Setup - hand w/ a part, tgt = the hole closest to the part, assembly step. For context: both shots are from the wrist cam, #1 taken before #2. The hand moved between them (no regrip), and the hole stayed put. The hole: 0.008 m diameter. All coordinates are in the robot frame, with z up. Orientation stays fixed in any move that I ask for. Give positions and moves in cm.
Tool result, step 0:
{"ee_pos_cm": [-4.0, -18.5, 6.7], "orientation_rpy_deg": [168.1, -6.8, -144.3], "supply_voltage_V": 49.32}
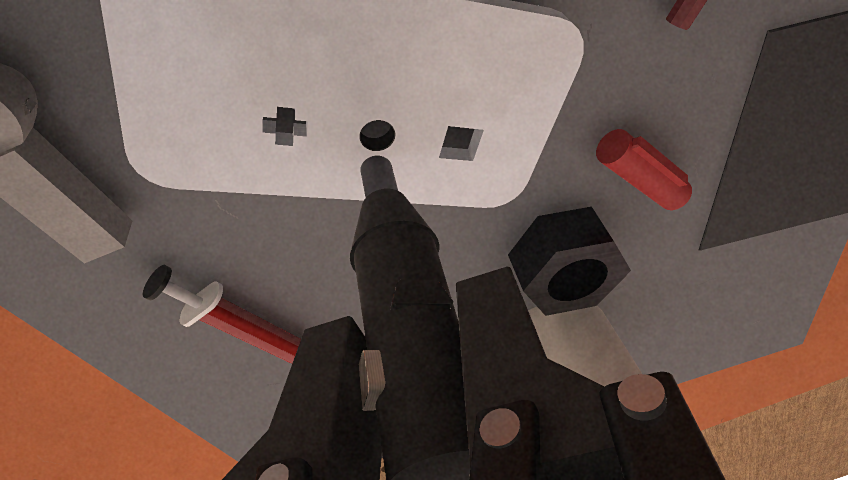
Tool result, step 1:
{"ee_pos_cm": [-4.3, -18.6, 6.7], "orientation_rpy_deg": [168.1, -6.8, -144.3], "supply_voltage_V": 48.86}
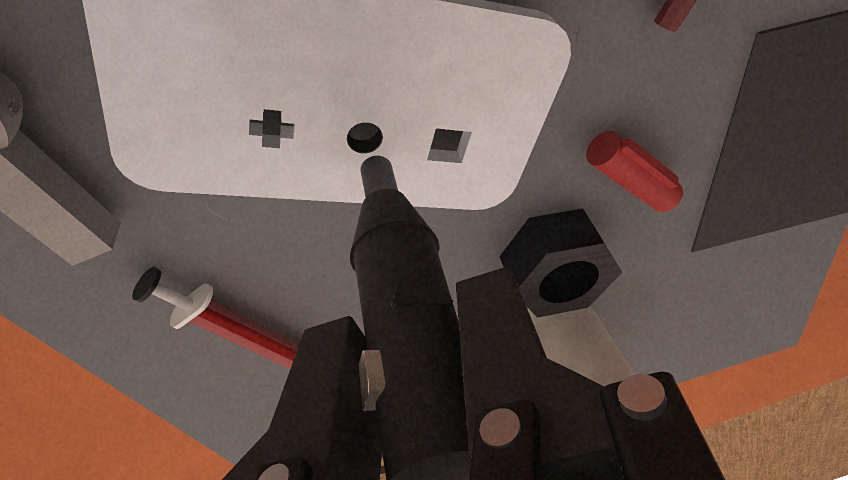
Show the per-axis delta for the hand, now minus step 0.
[-0.3, -0.1, 0.0]
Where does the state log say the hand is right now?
[-4.3, -18.6, 6.7]
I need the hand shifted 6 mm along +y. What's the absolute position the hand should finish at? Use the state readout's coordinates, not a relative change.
[-4.3, -18.0, 6.7]
